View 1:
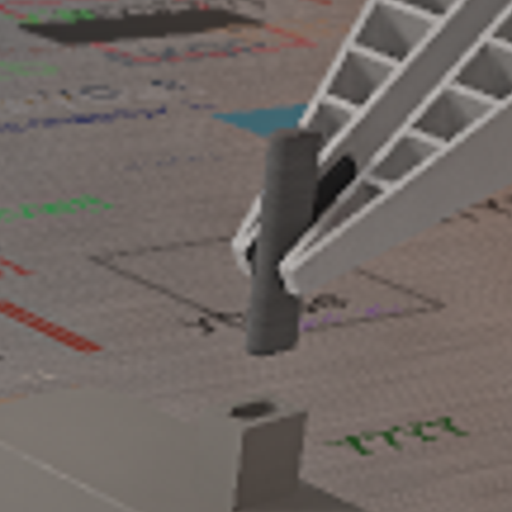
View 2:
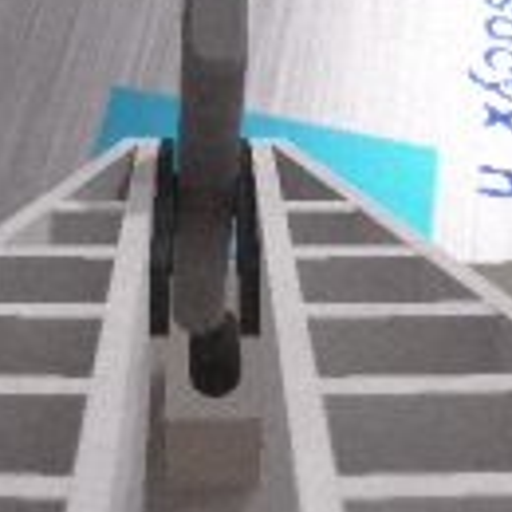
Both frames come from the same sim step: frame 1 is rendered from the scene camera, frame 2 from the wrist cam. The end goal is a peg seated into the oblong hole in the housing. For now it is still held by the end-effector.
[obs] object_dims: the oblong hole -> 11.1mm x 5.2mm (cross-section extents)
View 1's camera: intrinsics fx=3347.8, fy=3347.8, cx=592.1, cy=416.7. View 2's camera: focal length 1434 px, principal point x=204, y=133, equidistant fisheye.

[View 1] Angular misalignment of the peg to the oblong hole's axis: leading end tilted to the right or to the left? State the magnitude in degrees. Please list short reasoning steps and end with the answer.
Leading end at x=270, y=350
30 mm back along its center line: x=289, y=182
If it were straight, that would be at x=291, y=185
The difference has a component of 1.9 px to the left
At about 5.98 px/mm, that's 1.9 / 5.98 = 0.3 mm
Its tail end leans asin(0.3 / 30) = 1° that way, so its leading end points to the right
So: 1 degree right
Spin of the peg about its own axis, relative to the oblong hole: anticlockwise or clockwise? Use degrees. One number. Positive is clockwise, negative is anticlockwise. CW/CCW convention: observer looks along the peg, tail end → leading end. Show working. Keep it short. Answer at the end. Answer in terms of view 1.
Across its leading end, its midline runs from x=262, y=347 to x=277, y=353
Matched to the oblong hole, that would run from x=262, y=347 to x=277, y=353
So it's rolled about 0°
So: 0
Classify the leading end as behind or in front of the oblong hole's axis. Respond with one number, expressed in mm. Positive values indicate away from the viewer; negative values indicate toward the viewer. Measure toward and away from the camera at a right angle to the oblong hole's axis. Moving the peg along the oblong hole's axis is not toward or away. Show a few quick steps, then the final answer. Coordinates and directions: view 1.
View 1: leading end at x=270, y=350, oblong hole at x=254, y=409
View 2: leading end at x=198, y=289, oblong hole at x=214, y=350
Let g be the gap along the axis, d the offset away from view 1's camera, and s the offset to the right in view 1
s ≈ 1.3 mm
In view 1 it looks 10.3 mm out along the axis: 0.93 g + 0.38 d = 10.3
In view 2 it looks 5.9 mm out along the axis: 0.52 g - 0.64 d - 0.58 s = 5.9
Solving: g = 11.5 mm, d = -1.0 mm
So: -1.0
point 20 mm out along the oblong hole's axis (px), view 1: x=268, y=301
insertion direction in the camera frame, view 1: [-0.15, 0.92, 0.37]
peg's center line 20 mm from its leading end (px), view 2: x=206, y=165
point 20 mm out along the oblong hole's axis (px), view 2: x=215, y=238
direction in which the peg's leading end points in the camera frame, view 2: [-0.04, 0.62, 0.79]
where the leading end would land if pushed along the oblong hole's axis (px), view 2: x=198, y=351
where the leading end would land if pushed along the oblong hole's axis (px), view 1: x=262, y=412
